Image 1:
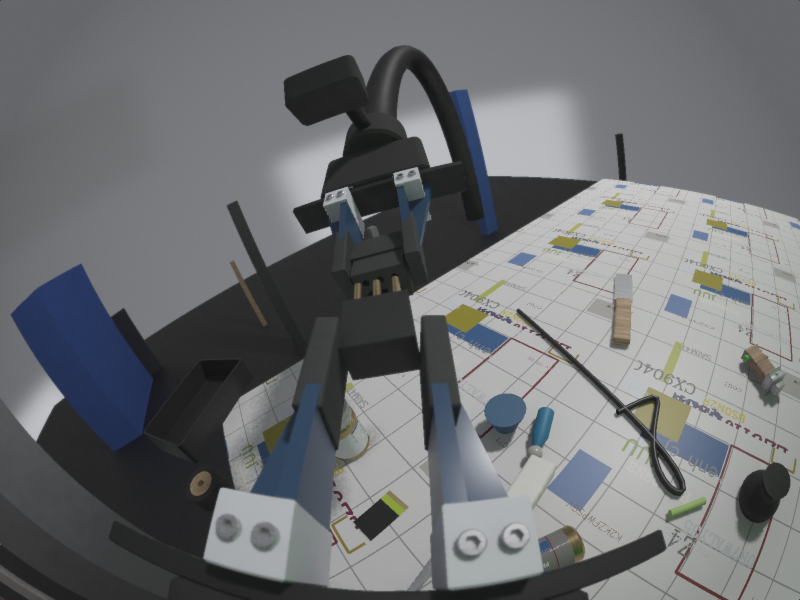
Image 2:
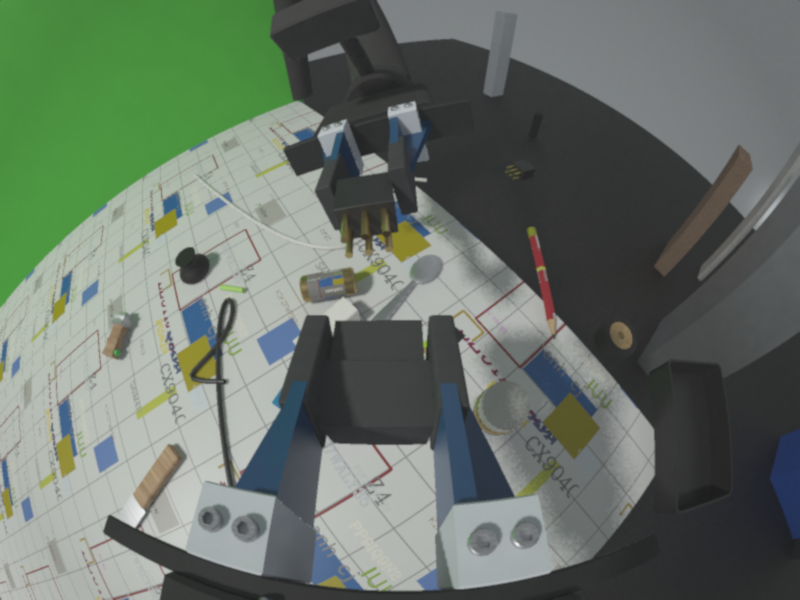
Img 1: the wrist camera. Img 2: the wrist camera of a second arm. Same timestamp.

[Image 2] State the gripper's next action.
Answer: Tilt the grasped pin connector's back end 4° right, pivoting on its tip. Turn it 6° counterclockwise, as seen from its back end. Shift the grasped pin connector 6.8 mm right and 17.7 mm to the far side. Then slide it straight in.
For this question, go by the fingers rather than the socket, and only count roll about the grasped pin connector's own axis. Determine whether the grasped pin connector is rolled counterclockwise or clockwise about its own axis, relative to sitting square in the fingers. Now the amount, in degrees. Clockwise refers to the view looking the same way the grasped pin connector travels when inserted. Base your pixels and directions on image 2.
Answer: Counterclockwise, 8°
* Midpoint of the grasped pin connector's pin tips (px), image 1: (378, 290)
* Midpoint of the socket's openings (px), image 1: (382, 285)
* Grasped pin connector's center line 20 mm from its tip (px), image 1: (380, 320)
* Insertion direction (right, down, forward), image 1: [-0.02, -0.62, 0.79]
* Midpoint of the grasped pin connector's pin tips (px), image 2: (367, 244)
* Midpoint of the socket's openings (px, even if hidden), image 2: (379, 337)
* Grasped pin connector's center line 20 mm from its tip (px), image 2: (366, 214)
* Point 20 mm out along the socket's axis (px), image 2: (381, 294)
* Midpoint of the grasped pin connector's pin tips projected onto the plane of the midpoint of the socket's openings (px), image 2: (361, 306)
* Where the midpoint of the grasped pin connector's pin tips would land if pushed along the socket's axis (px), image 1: (380, 255)
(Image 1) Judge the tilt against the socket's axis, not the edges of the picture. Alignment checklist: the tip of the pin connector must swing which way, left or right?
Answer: right
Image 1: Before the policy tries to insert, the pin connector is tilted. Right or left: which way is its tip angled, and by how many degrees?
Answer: Left, 4 degrees
